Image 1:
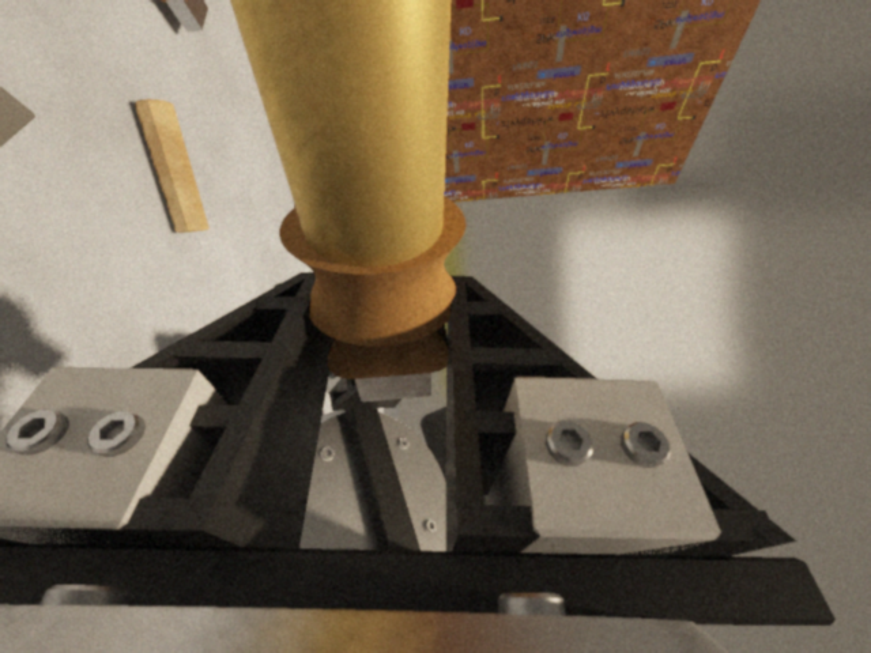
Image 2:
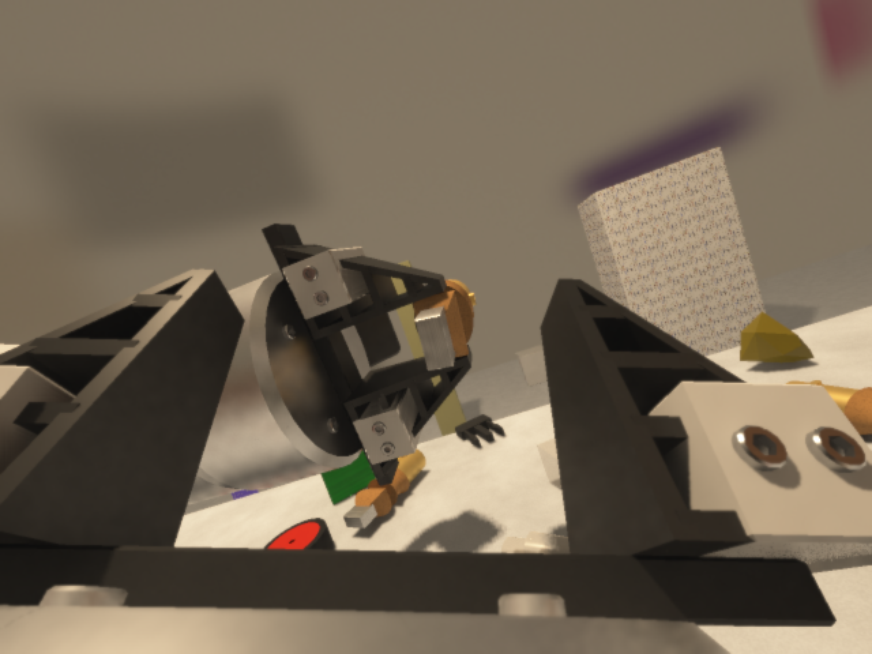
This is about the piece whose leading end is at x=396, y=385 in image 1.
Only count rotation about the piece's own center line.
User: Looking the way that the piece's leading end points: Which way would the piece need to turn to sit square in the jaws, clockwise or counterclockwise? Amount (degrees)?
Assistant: Clockwise, 7°
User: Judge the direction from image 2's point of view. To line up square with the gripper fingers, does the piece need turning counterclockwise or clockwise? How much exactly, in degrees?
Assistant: Counterclockwise, 7°
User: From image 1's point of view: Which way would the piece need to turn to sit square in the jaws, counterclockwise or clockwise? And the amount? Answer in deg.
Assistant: Clockwise, 7°
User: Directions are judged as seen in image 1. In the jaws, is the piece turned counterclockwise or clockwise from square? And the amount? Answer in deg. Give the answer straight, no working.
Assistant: Counterclockwise, 7°
